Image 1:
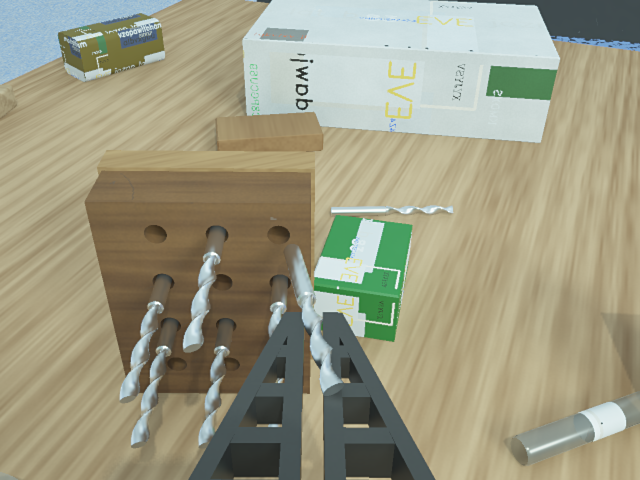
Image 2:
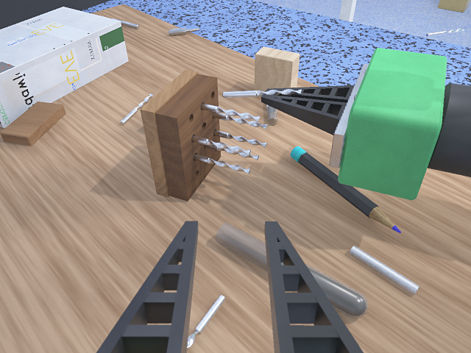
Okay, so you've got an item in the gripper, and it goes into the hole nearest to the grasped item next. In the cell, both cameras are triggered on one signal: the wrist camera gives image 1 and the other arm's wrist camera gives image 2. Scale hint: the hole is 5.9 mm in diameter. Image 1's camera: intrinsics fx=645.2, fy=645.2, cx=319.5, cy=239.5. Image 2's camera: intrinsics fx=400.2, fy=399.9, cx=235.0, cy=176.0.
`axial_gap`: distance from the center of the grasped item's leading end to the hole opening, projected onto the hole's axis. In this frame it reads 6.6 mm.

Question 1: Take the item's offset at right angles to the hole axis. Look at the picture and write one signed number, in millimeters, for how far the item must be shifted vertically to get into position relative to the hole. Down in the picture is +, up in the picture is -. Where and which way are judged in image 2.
+1.8 mm

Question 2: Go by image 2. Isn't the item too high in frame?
Yes

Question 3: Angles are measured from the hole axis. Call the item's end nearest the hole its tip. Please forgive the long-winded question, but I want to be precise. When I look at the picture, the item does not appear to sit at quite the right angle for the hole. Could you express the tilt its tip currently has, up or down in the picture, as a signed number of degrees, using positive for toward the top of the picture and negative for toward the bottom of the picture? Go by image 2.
-13°

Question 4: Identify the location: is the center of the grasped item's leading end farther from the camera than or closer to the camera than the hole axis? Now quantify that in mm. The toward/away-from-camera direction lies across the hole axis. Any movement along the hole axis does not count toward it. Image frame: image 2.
3.1 mm farther

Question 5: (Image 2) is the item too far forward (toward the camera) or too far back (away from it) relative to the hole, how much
too far back, 3.1 mm

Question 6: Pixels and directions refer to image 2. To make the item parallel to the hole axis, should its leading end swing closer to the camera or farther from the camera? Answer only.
Farther
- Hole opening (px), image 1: (278, 235)
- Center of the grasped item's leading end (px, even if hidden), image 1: (291, 250)
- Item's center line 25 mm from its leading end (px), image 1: (307, 302)
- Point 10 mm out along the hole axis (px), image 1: (276, 258)
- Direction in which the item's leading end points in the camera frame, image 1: [-0.17, -0.43, 0.88]
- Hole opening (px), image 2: (212, 95)
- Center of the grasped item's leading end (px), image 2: (223, 94)
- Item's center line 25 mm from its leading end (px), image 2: (258, 93)
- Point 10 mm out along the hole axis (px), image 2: (225, 98)
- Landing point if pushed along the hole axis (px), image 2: (215, 93)
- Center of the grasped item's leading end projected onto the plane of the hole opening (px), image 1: (292, 235)

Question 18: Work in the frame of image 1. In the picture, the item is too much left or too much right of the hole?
Too much right

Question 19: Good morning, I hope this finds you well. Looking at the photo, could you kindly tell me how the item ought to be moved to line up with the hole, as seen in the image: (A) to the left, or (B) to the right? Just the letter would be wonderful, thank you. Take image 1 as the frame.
A
